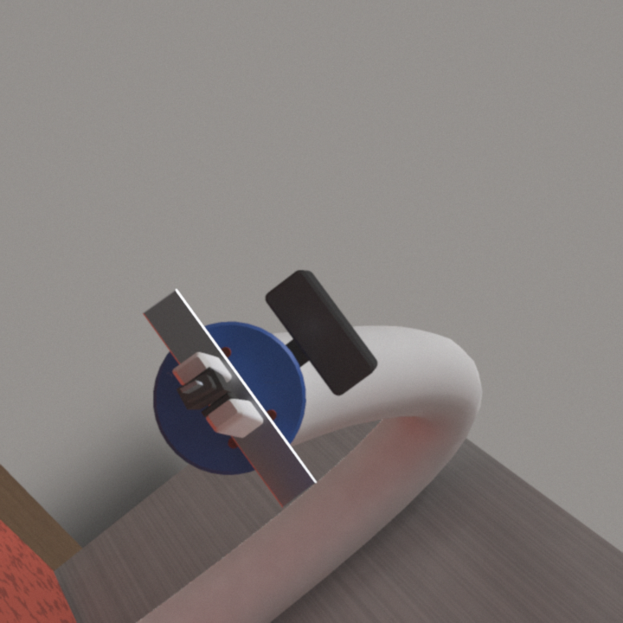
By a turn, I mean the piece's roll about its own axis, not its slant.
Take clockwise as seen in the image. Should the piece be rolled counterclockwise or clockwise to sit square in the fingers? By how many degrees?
Counterclockwise, 7°
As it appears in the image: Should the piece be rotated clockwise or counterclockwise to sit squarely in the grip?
Counterclockwise
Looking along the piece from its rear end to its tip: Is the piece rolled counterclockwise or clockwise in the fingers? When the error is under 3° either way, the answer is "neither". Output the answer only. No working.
Counterclockwise
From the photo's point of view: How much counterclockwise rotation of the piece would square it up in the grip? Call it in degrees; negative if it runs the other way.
7
